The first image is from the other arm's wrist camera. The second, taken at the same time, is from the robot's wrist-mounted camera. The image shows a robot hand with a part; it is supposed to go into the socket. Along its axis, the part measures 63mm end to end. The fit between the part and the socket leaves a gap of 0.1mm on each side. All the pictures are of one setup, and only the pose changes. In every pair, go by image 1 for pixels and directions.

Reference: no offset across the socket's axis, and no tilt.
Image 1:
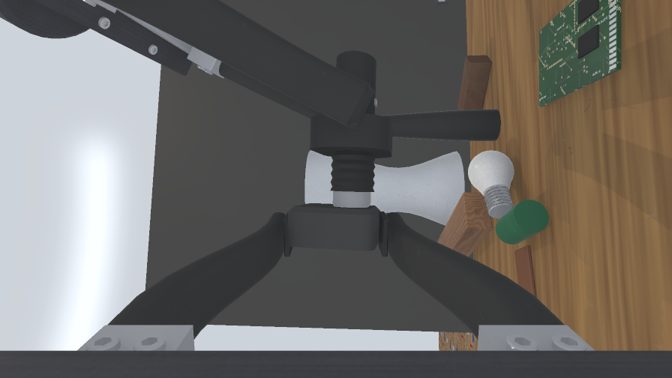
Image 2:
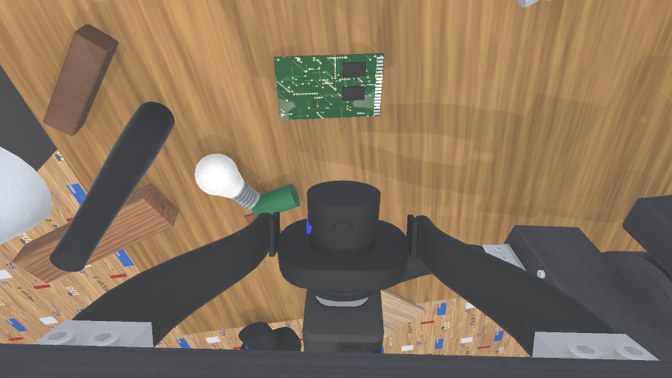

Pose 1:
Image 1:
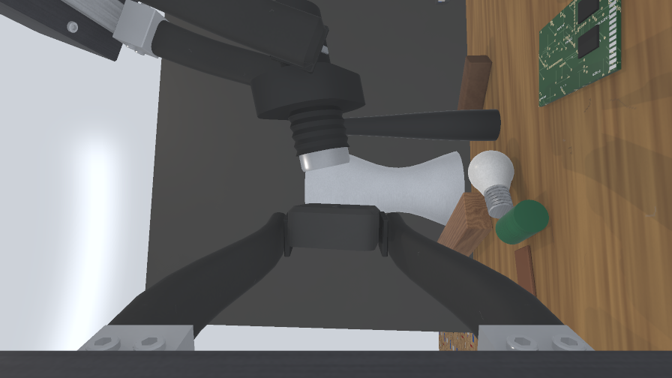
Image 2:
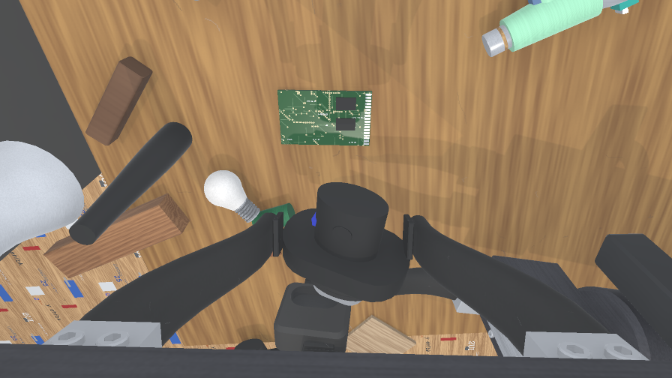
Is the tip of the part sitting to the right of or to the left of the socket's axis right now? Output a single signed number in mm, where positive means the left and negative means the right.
11.0
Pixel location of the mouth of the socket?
(352, 206)
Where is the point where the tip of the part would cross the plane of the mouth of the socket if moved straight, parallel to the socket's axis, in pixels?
(326, 207)
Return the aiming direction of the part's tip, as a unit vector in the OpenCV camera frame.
[0.20, 0.98, 0.07]

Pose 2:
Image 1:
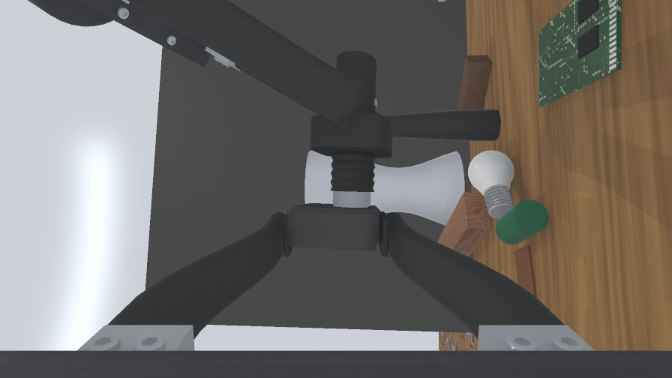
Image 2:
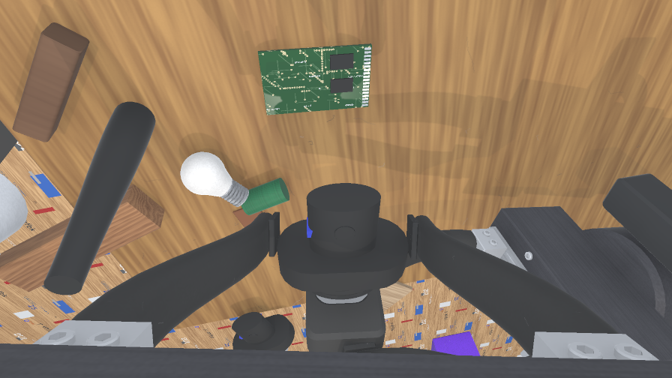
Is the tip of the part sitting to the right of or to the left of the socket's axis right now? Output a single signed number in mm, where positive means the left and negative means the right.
0.0
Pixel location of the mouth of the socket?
(352, 206)
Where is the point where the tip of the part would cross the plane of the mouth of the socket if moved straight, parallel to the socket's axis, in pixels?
(352, 206)
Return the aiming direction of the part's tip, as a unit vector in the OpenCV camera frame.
[-0.03, 1.00, 0.01]

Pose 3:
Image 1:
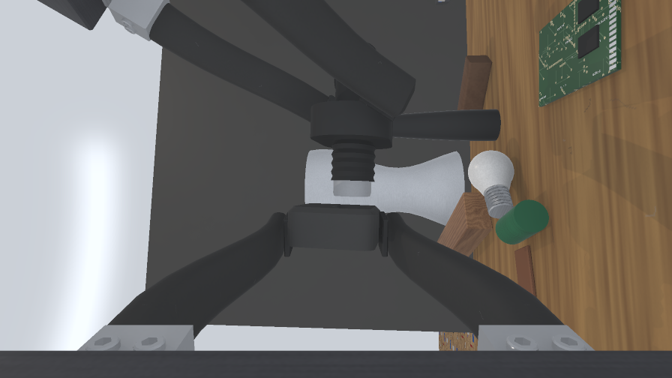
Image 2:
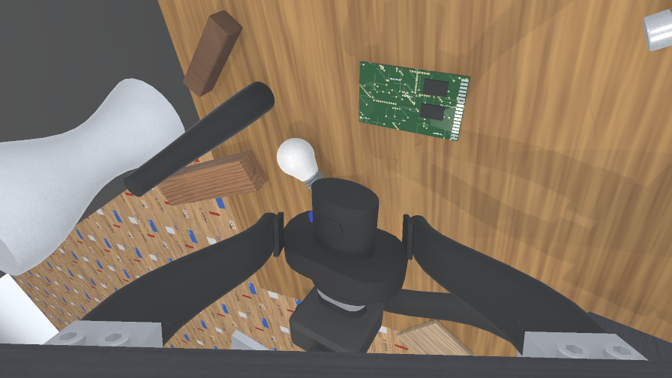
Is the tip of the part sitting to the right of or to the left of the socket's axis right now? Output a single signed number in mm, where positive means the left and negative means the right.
0.0
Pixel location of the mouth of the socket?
(352, 206)
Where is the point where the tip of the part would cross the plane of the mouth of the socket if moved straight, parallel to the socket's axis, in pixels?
(352, 206)
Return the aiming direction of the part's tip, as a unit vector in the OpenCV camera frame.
[-0.03, 1.00, 0.01]

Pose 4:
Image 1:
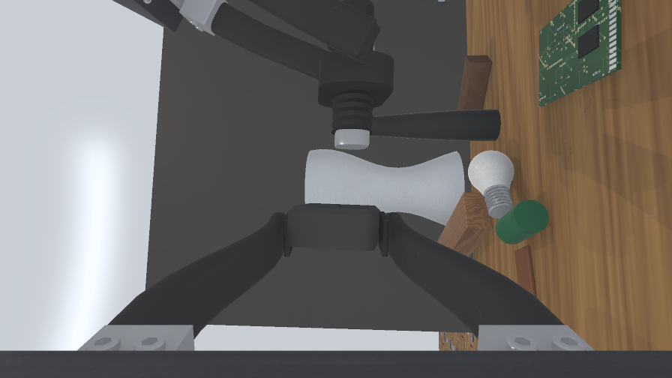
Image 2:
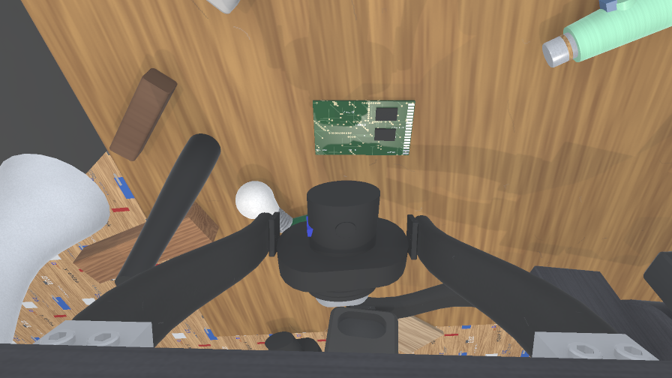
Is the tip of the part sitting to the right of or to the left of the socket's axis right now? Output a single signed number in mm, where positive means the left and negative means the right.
1.2
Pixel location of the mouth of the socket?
(352, 206)
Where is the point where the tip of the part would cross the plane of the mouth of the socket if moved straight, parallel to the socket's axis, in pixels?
(349, 205)
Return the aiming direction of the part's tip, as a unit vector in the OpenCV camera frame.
[-0.03, 1.00, 0.01]
